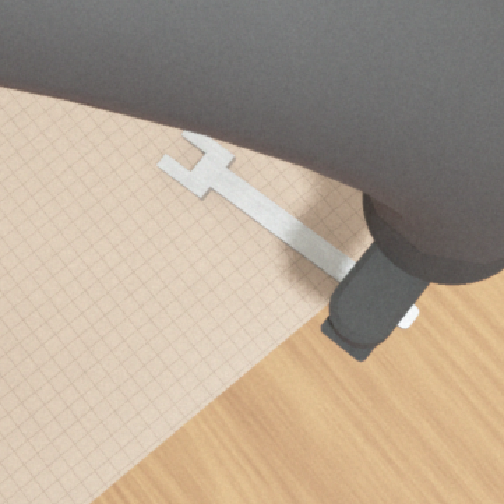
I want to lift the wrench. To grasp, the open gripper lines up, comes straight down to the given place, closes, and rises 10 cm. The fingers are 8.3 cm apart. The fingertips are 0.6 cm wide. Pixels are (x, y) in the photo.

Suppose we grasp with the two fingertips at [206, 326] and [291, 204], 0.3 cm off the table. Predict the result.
It's held firmly, and lifts cleanly.
